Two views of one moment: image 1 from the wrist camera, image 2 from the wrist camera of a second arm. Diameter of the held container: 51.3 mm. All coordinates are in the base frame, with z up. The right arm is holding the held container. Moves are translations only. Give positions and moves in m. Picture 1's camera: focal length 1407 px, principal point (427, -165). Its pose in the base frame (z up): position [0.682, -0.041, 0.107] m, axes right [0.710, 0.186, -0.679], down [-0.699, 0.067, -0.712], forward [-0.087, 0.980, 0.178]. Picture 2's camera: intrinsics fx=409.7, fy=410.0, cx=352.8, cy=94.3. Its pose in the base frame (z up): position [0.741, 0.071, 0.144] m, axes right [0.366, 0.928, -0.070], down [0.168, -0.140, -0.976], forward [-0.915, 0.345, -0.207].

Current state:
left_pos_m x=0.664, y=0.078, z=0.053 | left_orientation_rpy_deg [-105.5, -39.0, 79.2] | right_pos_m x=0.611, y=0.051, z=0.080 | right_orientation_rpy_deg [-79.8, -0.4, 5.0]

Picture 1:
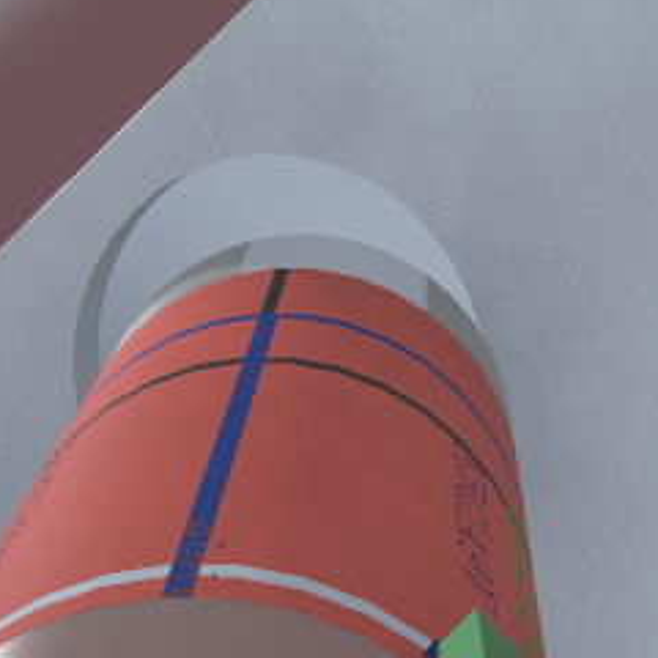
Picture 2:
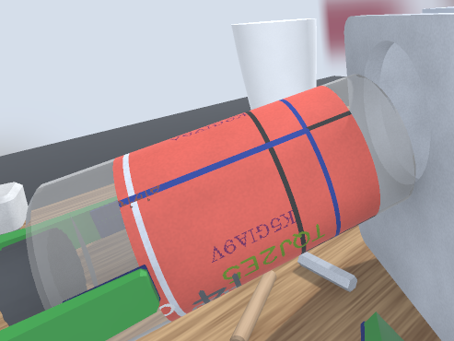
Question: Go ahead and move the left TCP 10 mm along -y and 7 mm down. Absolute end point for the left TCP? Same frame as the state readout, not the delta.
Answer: x=0.664, y=0.068, z=0.046
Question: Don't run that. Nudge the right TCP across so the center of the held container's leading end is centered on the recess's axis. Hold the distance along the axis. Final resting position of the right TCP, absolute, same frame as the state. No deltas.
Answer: x=0.611, y=0.051, z=0.088
